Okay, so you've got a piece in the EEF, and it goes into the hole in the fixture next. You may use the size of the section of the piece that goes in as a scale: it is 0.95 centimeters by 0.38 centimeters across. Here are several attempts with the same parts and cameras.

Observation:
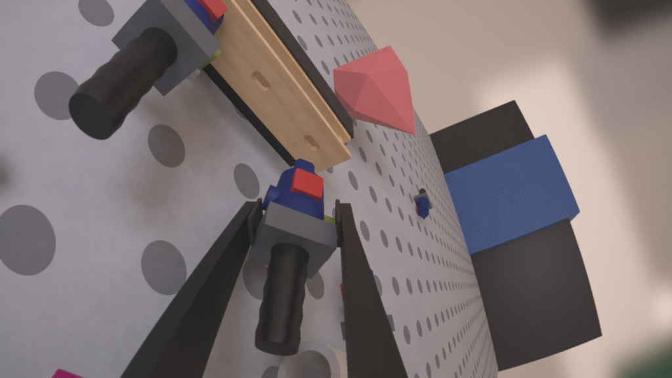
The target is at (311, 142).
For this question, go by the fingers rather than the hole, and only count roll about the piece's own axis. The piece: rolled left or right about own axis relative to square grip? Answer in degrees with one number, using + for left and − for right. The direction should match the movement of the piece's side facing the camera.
-25
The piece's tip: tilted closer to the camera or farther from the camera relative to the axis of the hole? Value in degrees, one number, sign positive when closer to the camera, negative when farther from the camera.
-5
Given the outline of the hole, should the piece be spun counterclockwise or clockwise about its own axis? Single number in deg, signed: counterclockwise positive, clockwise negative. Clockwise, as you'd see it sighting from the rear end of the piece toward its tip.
-33
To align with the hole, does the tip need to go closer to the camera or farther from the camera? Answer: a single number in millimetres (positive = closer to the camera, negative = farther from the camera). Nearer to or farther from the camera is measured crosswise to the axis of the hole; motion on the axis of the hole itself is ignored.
6

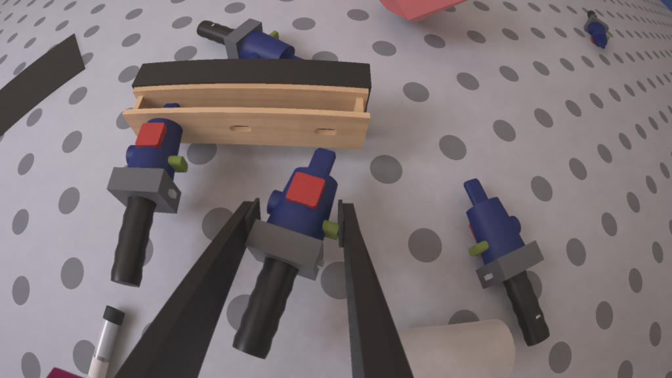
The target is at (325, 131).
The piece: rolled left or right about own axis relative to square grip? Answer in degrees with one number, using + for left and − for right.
0
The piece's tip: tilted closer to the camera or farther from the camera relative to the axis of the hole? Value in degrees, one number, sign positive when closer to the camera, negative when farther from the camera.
0
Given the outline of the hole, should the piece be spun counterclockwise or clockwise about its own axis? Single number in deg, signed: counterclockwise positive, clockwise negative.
-3
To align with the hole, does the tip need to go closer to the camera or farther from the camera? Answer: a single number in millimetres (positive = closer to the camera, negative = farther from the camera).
2

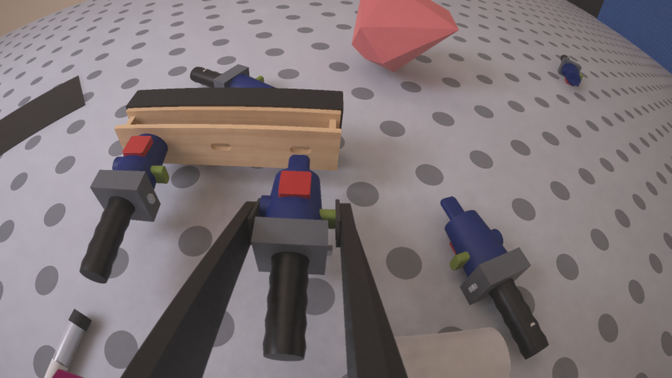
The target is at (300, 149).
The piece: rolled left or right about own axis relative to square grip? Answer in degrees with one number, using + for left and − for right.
-3
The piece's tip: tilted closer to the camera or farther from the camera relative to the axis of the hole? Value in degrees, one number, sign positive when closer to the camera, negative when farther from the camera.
0
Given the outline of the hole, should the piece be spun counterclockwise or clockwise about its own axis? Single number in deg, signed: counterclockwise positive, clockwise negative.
0
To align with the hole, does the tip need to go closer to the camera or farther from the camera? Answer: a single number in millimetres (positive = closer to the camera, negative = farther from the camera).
0

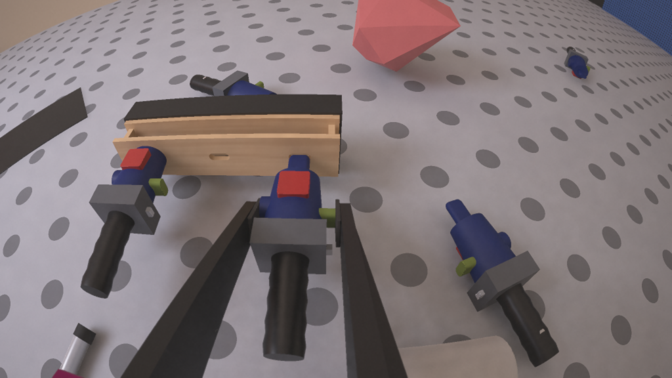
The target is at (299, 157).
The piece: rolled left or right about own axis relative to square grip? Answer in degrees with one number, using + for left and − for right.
0
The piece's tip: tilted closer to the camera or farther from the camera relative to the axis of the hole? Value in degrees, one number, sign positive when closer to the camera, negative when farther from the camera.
0
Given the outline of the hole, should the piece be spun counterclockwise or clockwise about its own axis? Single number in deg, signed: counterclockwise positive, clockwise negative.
0
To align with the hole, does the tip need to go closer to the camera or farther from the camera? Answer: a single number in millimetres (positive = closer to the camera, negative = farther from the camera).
0

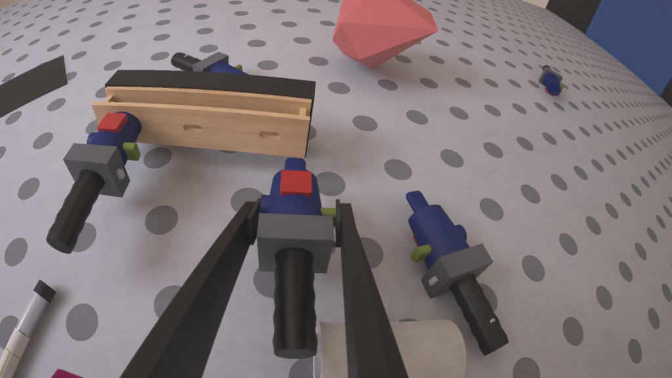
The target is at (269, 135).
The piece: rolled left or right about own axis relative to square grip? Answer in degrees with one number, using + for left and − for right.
-7
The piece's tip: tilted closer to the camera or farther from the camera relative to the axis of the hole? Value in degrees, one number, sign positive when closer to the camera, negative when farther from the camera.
-5
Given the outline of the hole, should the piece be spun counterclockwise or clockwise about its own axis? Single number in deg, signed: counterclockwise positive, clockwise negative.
-1
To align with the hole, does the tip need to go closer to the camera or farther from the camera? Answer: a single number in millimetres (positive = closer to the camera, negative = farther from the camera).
3

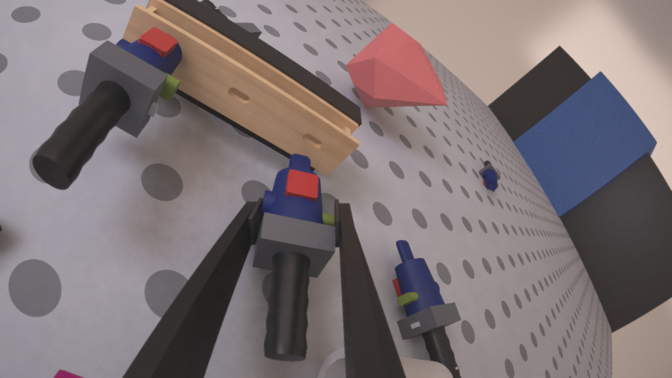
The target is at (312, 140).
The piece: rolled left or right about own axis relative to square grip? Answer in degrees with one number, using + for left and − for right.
-18
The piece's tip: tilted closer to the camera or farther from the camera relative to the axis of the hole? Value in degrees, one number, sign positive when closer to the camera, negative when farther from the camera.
4
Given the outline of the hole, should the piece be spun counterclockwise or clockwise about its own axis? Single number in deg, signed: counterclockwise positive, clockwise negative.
-20
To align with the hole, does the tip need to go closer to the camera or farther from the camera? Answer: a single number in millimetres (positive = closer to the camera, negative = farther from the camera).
8

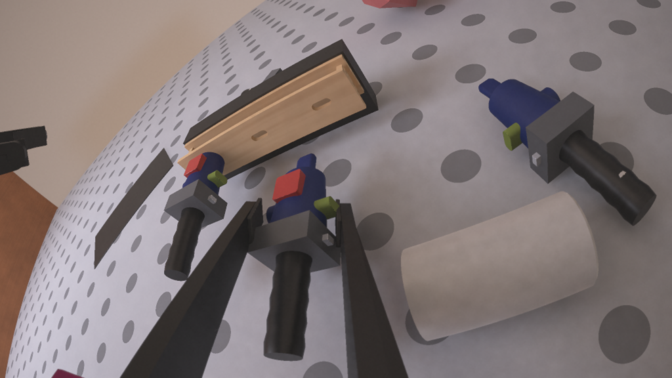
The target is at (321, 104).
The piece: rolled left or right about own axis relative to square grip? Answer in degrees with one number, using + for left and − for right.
31
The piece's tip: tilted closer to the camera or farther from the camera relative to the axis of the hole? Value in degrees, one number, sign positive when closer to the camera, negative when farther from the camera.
0
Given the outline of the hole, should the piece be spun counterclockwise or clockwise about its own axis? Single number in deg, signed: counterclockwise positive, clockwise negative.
0
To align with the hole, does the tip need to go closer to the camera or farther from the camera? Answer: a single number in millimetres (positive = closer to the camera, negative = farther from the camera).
13

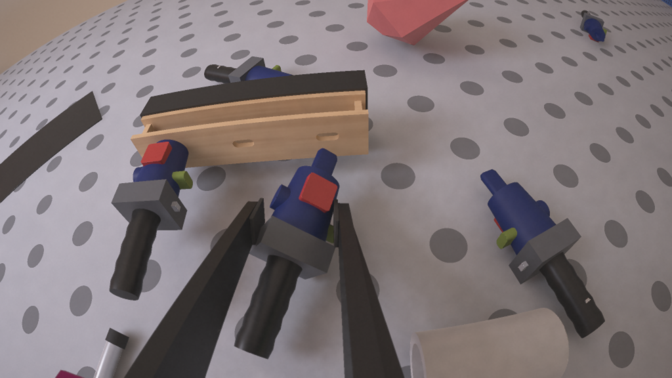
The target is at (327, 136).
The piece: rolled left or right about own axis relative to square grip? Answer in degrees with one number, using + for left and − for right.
-25
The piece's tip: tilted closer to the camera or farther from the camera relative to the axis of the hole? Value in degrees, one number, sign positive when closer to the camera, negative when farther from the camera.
7
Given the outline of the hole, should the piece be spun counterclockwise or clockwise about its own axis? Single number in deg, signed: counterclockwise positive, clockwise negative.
32
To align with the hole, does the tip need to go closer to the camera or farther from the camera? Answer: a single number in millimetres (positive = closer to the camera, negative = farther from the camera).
5
